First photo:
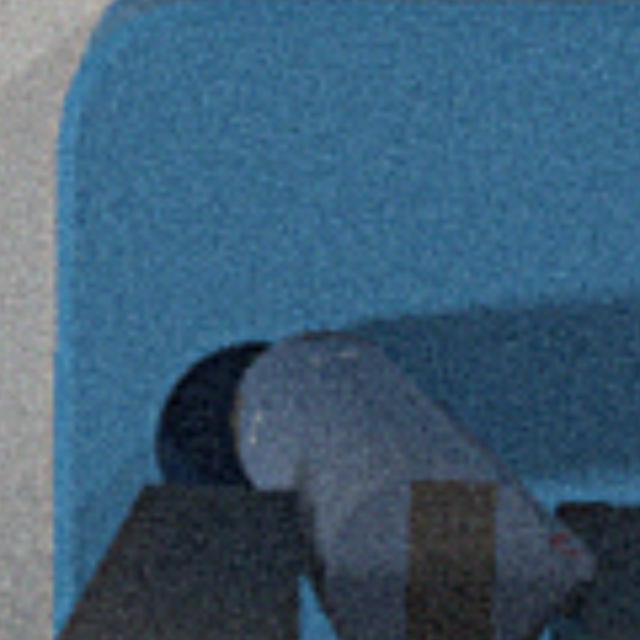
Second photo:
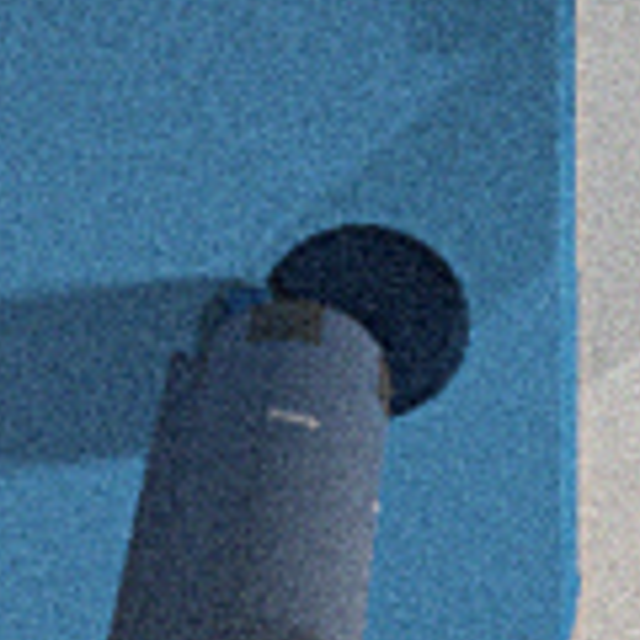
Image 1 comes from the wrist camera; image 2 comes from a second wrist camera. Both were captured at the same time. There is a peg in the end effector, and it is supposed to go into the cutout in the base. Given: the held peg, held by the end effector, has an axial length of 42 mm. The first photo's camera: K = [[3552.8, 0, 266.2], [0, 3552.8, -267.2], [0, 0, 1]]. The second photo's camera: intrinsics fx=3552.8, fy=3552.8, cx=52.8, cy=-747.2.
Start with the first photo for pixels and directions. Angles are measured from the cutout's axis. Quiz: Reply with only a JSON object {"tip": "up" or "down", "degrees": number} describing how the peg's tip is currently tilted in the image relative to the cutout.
{"tip": "down", "degrees": 3.9}
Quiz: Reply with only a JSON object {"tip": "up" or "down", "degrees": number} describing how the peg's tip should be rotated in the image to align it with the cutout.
{"tip": "up", "degrees": 3.9}
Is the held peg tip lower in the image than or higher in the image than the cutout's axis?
higher
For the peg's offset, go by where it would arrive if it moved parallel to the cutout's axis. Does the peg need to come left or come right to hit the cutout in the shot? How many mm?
Left, 3.5 mm
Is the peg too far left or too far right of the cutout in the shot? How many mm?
Right, 3.5 mm
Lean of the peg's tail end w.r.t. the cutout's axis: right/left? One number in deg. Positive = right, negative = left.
5.7
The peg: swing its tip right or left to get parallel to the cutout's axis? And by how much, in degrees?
right, 5.7°
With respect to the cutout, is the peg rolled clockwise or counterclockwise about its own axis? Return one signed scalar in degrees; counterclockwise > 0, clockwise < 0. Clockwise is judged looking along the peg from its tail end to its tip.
-2.0
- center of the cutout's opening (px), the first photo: (256, 442)
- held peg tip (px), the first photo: (323, 420)
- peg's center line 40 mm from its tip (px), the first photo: (434, 575)
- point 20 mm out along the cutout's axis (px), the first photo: (256, 542)
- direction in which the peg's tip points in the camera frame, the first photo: [-0.10, 0.03, 0.99]
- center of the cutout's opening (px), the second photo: (363, 323)
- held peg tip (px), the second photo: (295, 383)
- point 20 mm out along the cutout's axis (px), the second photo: (374, 540)
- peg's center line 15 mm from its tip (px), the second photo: (266, 568)
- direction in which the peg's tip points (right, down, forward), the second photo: [0.16, -0.26, 0.95]
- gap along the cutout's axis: 2.7 mm
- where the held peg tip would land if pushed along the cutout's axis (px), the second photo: (295, 357)
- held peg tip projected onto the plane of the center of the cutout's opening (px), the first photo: (322, 408)
